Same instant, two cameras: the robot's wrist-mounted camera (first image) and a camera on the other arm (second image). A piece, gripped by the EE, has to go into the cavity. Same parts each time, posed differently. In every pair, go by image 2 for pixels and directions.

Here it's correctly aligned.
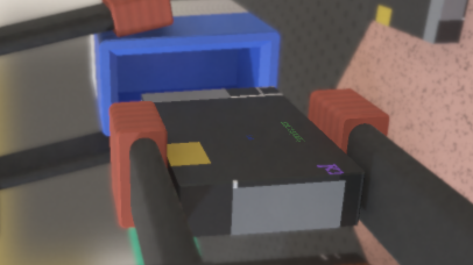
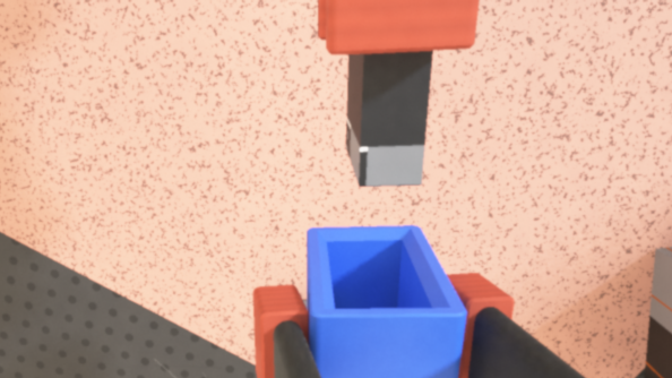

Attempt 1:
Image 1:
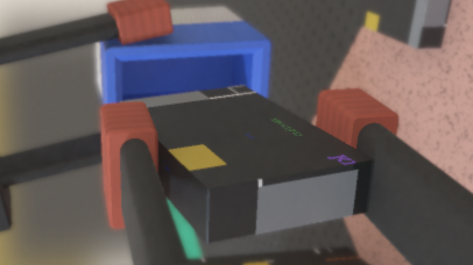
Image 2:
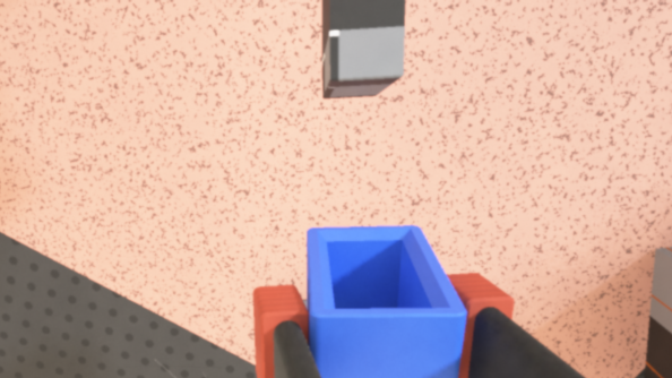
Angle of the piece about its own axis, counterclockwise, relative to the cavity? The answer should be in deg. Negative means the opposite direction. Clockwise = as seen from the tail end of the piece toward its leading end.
0
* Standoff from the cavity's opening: 0.033 m

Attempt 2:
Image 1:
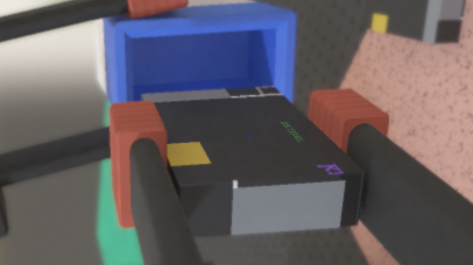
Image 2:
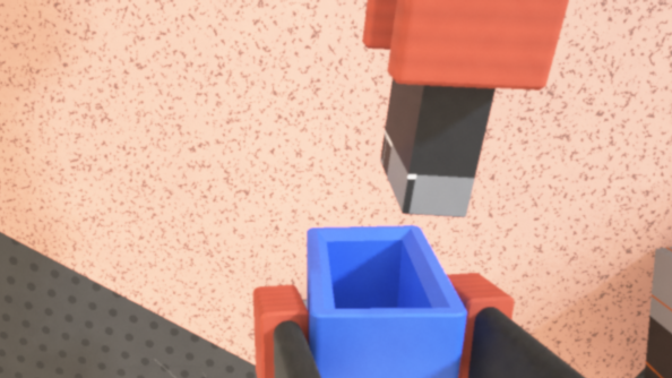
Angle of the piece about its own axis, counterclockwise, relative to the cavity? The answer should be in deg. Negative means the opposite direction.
0
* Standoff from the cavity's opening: 0.016 m
